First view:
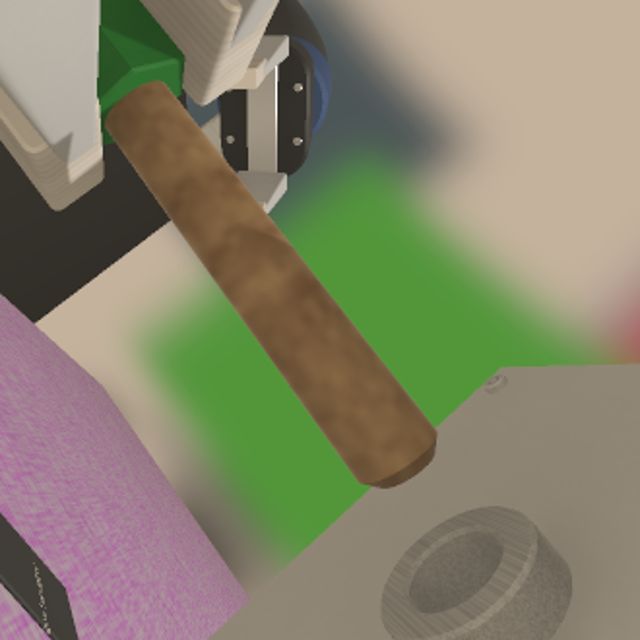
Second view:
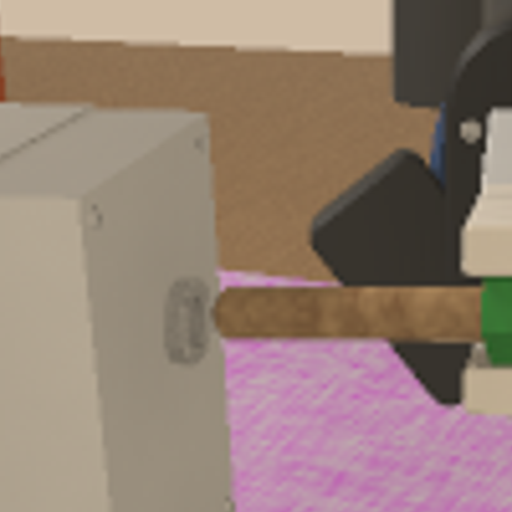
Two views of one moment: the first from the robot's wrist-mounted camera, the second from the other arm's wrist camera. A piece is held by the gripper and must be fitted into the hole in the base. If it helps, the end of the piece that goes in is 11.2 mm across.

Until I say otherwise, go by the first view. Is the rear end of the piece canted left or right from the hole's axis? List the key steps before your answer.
Tip at [406, 468]
50 mm back along its center line: [168, 150]
If it were straight, that would be at [147, 158]
The difference has a component of 22.1 px right
At about 6.93 px/mm, that's 22.1 / 6.93 = 3.2 mm
Its rear end leans asin(3.2 / 50) = 4° that way, so its tip points left
So: Right

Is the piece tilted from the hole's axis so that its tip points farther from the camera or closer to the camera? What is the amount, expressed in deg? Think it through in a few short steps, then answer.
If it were straight, the piece would be seen about 71° from end-on
It's seen about 75° from end-on
Its rear end leans 75 - 71 = 4° farther from the camera, so its tip points closer to the camera
So: Closer, 4°

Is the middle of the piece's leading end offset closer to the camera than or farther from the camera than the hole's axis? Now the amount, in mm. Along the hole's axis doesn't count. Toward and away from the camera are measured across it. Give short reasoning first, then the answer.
The first view: tip at [406, 468], hole at [451, 567]
The second view: tip at [220, 313], hole at [198, 322]
Let g be the gap along the axis, d the offset away from the first view's camera, and s the offset to the right in the first view
s ≈ 3.1 mm
In the first view it looks 9.5 mm out along the axis: 0.91 g + 0.42 d - 0.01 s = 9.5
In the second view it looks 4.6 mm out along the axis: 0.94 g - 0.34 d - 0.05 s = 4.6
Solving: g = 7.4 mm, d = 6.6 mm
So: Farther, 6.6 mm
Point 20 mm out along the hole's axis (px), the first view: [319, 405]
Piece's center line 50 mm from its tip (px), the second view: [449, 313]
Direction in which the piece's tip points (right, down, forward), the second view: [-0.93, -0.02, 0.38]
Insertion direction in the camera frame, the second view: [-0.95, -0.07, 0.31]
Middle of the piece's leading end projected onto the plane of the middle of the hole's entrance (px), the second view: [187, 312]
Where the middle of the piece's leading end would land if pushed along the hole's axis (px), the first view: [453, 525]
